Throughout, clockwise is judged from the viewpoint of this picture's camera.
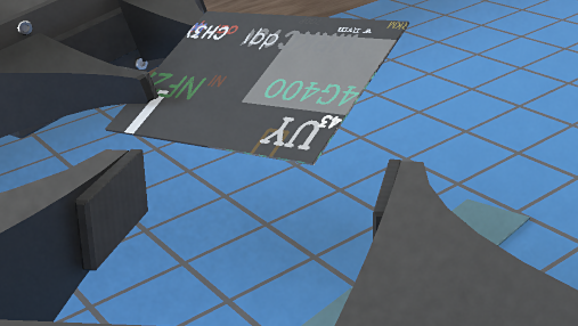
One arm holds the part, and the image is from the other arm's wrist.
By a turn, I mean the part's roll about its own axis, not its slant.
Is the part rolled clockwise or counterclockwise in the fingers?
Counterclockwise
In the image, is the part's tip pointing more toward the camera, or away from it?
Toward
